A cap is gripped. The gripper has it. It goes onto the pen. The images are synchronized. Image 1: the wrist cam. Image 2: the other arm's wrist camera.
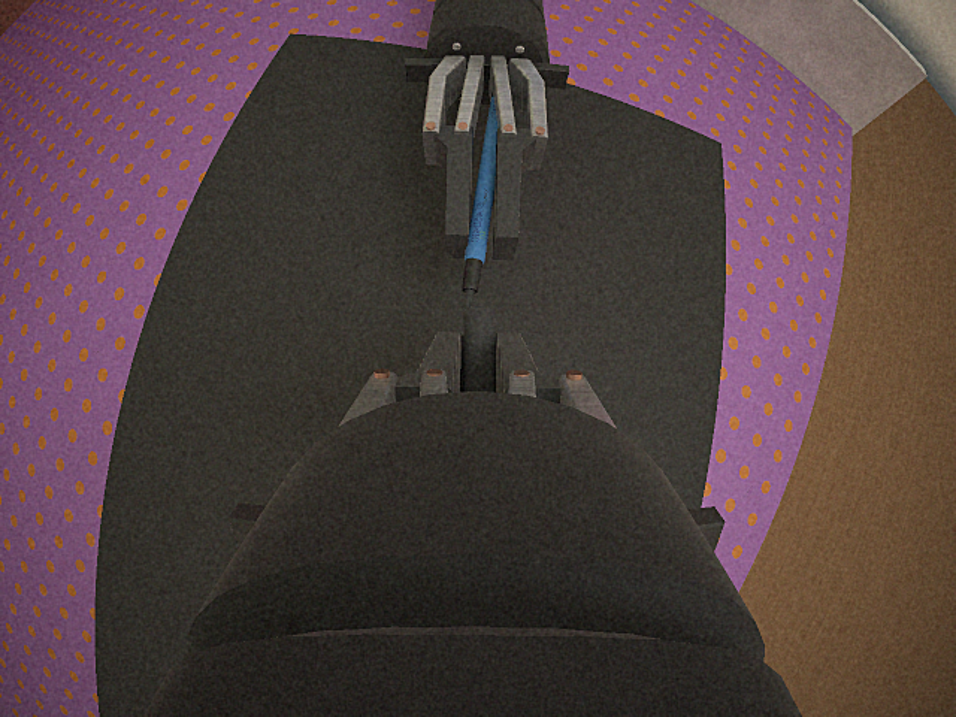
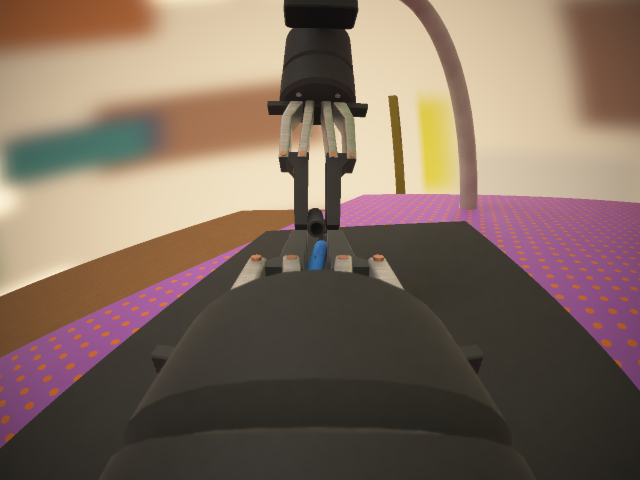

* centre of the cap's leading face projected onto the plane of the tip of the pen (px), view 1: x=480, y=308
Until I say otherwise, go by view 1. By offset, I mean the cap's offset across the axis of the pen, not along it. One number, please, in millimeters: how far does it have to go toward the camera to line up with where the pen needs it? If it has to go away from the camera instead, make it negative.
-6 mm
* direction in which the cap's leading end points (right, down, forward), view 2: [0.03, 0.28, -0.96]
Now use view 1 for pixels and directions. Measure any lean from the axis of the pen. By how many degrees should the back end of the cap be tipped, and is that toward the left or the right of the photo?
7.5°, toward the left.
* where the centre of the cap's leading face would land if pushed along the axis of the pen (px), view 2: x=316, y=229
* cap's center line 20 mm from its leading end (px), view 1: x=479, y=359
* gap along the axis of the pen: 1 mm
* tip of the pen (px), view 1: x=466, y=311
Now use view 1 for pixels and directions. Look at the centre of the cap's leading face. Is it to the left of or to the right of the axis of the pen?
right
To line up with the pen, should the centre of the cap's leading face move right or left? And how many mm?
5 mm left
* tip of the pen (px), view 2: x=324, y=236
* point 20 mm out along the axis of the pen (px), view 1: x=459, y=357
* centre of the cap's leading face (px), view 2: x=316, y=228
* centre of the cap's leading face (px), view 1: x=479, y=311
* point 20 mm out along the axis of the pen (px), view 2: x=326, y=229
